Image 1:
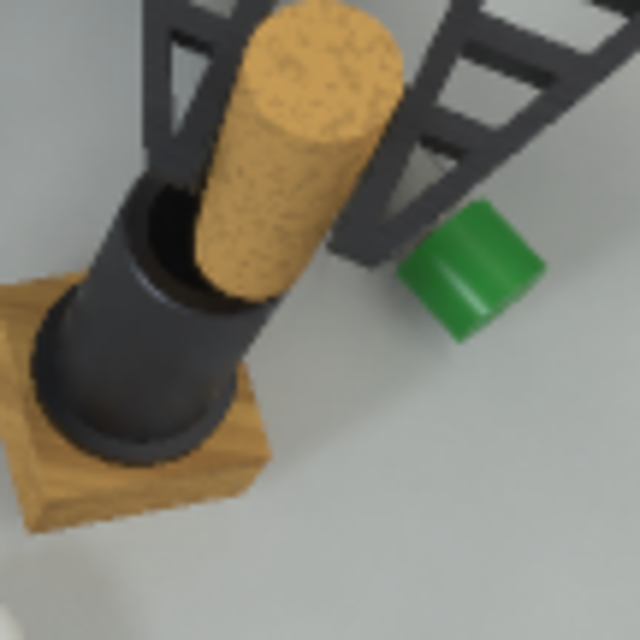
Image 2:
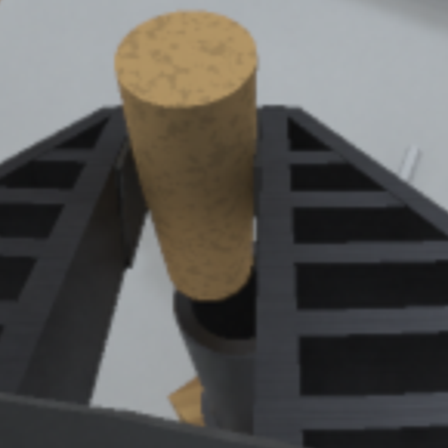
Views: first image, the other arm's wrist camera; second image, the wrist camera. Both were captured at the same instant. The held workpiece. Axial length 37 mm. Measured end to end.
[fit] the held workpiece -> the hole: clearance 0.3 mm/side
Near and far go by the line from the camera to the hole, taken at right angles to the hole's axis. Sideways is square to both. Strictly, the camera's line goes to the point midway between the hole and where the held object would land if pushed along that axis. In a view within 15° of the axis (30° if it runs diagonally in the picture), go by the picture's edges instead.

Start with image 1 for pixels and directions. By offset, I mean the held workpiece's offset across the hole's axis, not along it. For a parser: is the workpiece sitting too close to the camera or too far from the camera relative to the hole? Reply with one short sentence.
It is too close to the camera.
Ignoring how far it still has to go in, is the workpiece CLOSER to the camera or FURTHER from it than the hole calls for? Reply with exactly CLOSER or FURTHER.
CLOSER
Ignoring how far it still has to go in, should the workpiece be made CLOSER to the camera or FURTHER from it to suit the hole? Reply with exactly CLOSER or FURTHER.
FURTHER
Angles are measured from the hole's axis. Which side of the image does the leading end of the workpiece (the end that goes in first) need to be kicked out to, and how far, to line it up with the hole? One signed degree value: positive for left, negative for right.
4°
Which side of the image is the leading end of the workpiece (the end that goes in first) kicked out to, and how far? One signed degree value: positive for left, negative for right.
-4°
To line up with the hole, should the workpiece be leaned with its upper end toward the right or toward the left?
Its upper end should be leaned toward the right.
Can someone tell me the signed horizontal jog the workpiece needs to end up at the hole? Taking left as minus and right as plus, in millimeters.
-3.9 mm
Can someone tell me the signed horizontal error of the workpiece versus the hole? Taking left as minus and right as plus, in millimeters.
+3.9 mm
